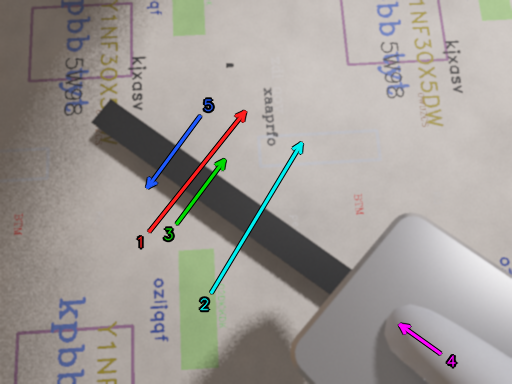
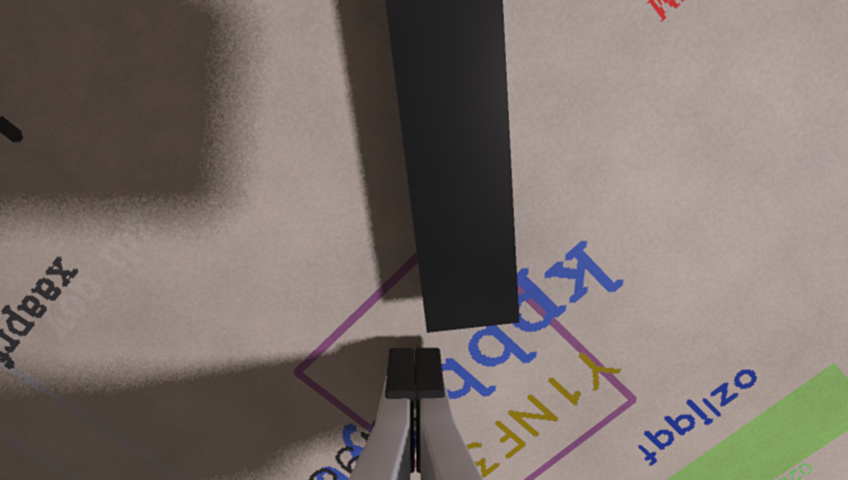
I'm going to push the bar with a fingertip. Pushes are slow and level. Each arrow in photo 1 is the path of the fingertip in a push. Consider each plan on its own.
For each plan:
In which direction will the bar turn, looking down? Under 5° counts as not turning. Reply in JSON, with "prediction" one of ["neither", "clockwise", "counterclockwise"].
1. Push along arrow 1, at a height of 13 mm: {"prediction": "clockwise"}
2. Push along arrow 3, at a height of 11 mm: {"prediction": "clockwise"}
